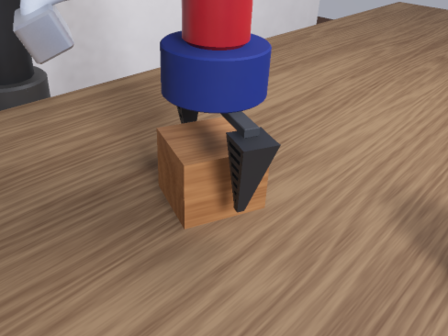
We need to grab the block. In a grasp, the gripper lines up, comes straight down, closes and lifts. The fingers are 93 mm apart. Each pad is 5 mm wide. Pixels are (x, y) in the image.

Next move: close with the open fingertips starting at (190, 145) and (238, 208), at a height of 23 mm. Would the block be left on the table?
No.
